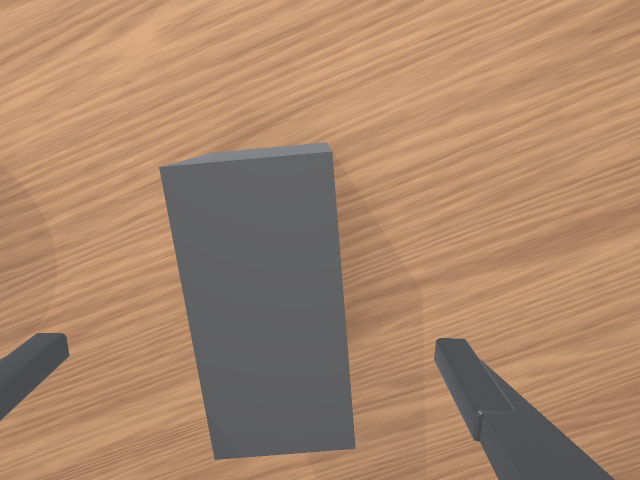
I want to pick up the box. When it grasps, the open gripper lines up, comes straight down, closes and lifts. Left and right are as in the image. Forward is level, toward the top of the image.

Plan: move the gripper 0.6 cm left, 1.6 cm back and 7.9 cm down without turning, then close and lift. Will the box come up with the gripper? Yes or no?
Yes

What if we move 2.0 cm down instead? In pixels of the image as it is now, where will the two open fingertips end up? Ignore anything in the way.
(103, 313) and (416, 317)

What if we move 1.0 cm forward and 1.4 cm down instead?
(91, 291) and (423, 296)
